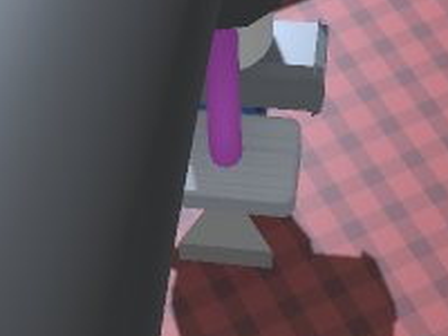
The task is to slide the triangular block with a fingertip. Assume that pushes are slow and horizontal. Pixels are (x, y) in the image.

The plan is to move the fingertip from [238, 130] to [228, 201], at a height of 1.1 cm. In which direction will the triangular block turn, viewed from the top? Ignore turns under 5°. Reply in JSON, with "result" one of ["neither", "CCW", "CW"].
{"result": "neither"}

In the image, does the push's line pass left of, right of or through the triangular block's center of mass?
Through it

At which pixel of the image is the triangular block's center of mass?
[226, 233]

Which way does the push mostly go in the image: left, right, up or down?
down
